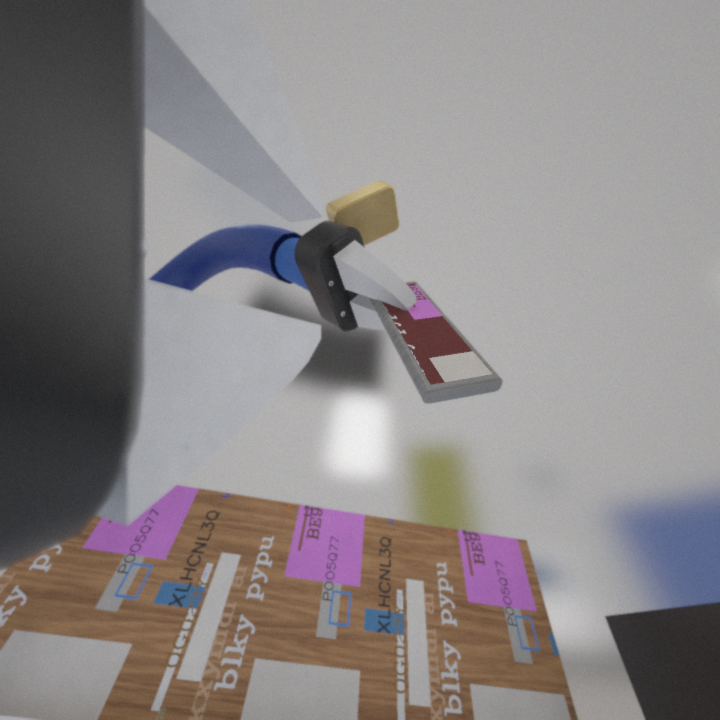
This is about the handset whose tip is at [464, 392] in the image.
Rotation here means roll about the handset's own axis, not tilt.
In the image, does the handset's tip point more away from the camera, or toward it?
Toward

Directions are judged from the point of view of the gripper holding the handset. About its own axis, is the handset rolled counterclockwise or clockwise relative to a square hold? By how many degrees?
16° counterclockwise
